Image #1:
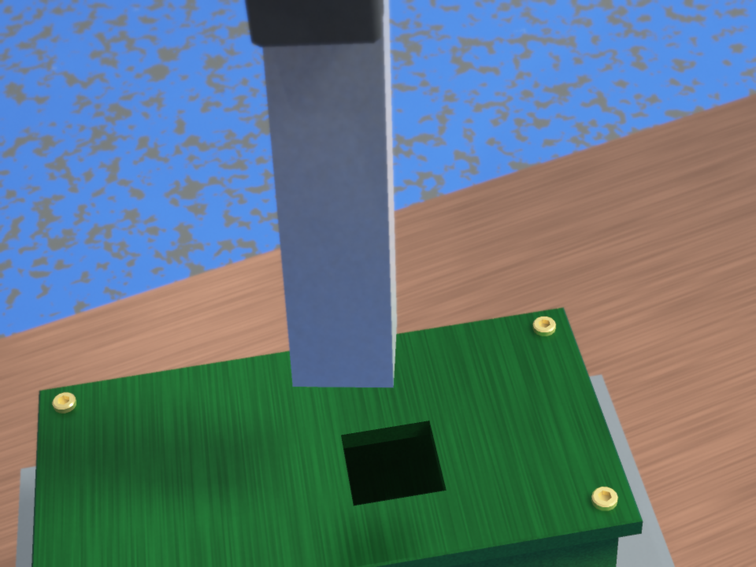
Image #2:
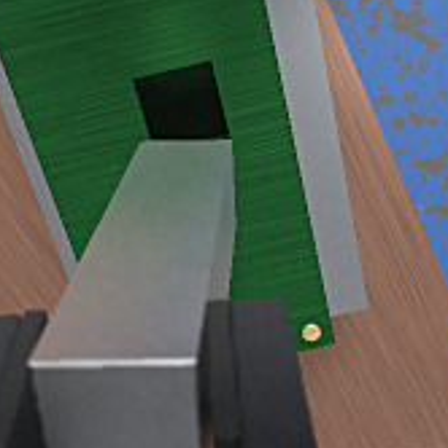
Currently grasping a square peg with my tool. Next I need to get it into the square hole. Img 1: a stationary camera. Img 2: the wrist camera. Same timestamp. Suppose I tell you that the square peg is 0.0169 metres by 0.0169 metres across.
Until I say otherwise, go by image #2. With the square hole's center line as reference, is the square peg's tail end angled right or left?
Left
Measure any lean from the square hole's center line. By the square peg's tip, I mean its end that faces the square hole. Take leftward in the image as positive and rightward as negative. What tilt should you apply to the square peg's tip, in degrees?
5°
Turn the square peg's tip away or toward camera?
toward
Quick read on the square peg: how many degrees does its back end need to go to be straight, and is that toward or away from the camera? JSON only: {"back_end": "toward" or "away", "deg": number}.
{"back_end": "away", "deg": 2}
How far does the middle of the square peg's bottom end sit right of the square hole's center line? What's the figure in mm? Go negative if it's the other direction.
1
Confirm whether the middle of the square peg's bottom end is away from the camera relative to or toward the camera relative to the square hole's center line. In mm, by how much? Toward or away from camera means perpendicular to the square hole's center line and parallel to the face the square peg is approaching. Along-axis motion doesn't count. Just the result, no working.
Away, 6 mm
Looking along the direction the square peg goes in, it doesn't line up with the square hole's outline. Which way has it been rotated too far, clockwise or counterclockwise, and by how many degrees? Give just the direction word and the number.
clockwise 11
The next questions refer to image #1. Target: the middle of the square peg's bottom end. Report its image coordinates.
x=346, y=355
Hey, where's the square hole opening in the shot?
x=392, y=462
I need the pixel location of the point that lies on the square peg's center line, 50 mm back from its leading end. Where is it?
x=332, y=103
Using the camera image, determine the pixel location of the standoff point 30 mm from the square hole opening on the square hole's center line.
x=381, y=351
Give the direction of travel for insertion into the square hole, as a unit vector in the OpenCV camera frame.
[0.07, 0.73, 0.68]
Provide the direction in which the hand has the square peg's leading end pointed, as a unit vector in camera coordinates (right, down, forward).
[0.03, 0.79, 0.62]
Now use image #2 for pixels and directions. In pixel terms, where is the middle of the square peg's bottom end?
x=189, y=184
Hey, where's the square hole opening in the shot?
x=182, y=109
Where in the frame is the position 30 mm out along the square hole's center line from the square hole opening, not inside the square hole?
x=182, y=153
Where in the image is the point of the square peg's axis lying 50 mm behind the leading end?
x=158, y=295
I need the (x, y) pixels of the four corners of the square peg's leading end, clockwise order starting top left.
x=141, y=141, x=232, y=139, x=235, y=225, x=149, y=227
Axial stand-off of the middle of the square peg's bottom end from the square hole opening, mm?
30 mm
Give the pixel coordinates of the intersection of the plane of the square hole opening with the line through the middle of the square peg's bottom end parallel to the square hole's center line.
x=188, y=137
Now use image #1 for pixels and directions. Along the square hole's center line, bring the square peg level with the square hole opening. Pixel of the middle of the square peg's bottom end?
x=359, y=466
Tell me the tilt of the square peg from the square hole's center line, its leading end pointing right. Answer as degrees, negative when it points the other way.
-3
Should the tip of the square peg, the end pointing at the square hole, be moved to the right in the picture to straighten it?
Yes
